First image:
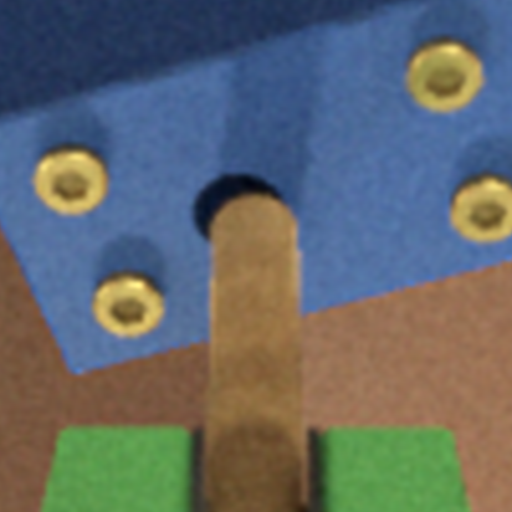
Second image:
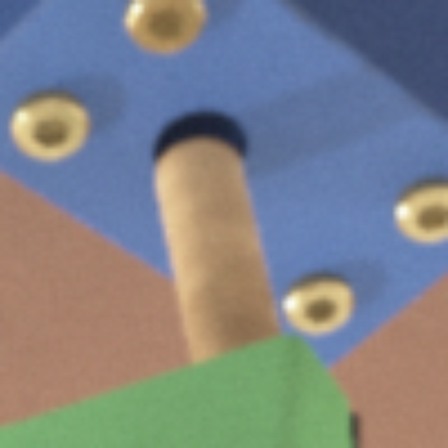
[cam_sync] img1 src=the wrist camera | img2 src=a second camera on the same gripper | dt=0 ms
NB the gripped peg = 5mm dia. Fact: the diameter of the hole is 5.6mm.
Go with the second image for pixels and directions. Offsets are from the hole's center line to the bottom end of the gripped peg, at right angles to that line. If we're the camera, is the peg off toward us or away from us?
away from us
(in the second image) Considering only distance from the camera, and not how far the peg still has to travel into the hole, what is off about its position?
It is too far from the camera
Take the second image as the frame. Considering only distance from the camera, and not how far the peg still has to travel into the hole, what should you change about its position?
Move it closer to the camera
